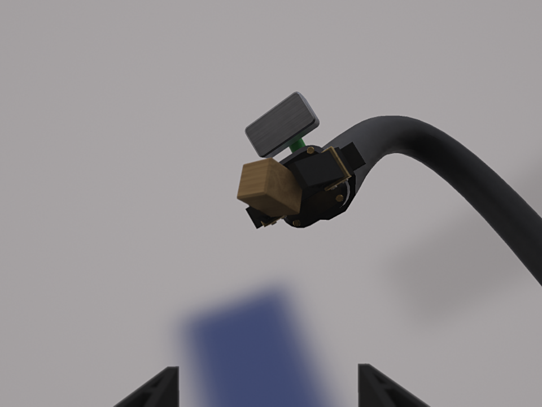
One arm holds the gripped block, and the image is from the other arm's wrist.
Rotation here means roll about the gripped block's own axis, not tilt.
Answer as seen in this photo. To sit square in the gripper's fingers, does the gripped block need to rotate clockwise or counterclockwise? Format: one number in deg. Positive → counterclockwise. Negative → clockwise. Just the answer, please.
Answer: 30
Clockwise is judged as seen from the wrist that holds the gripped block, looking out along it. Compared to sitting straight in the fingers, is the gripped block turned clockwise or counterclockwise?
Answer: counterclockwise
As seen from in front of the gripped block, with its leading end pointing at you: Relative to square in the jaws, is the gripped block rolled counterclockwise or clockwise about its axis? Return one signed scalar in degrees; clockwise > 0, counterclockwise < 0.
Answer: 30
